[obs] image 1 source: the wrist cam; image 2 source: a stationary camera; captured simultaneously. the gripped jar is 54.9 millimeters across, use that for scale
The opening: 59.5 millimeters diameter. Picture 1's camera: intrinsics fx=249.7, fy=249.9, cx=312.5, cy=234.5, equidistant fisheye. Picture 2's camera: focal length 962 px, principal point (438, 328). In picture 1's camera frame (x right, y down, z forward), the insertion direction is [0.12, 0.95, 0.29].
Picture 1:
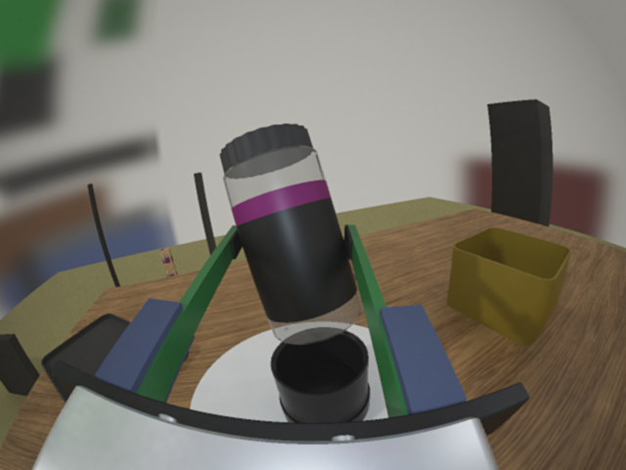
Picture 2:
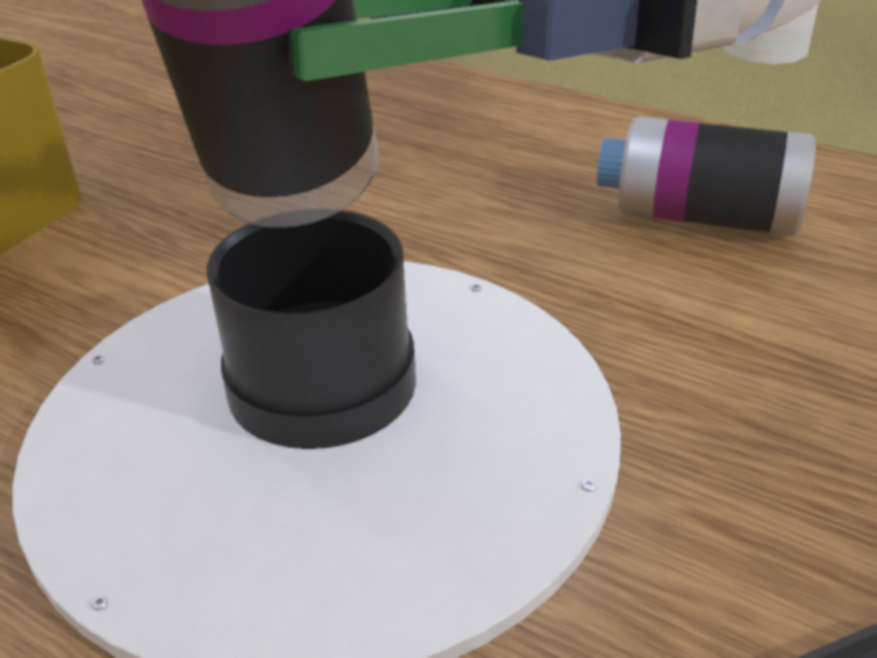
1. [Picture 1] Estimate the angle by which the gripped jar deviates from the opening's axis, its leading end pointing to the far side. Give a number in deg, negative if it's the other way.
-12
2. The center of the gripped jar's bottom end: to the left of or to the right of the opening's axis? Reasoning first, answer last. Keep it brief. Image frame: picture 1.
Leading end at (317, 321), opening at (318, 356)
Gap along the axis ≈ 31.7 mm
Pushed straight in, it lands at (322, 357)
Its miss has a component of 3.8 px right
Scale that way ≈ 1.5 px/mm
Offset = 3.8 / 1.5 = 2.5 mm
=> Right
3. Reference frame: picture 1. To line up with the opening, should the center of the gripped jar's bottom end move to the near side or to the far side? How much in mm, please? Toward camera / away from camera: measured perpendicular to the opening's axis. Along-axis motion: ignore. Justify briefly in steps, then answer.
Picture 1: leading end at (317, 321), opening at (318, 356)
Picture 2: leading end at (294, 169), opening at (305, 257)
Let g be the gap along the axis, d the offset away from picture 1's camera, and s the offset to the right in picture 1
s ≈ 2.5 mm
In picture 1 it looks 21.3 mm out along the axis: 0.71 g + 0.7 d - 0.01 s = 21.3
In picture 2 it looks 28.5 mm out along the axis: 0.85 g - 0.29 d + 0.45 s = 28.5
Solving: g = 31.6 mm, d = -1.6 mm
=> Far side, 1.6 mm
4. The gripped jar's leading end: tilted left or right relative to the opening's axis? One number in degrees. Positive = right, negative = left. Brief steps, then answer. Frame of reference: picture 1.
Leading end at (317, 321)
50 mm back along its center line: (292, 241)
If it were straight, that would be at (307, 242)
The difference has a component of 15.0 px left
At about 1.86 px/mm, that's 15.0 / 1.86 = 8.1 mm
Its tail end leans asin(8.1 / 50) = 9° that way, so its leading end points right
=> 9
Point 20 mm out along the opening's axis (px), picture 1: (315, 334)
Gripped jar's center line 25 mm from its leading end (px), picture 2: (278, 107)
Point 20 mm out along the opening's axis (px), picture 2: (298, 205)
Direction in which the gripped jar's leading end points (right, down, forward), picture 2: [0.07, 0.61, 0.79]
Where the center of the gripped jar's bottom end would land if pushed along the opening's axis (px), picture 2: (305, 252)
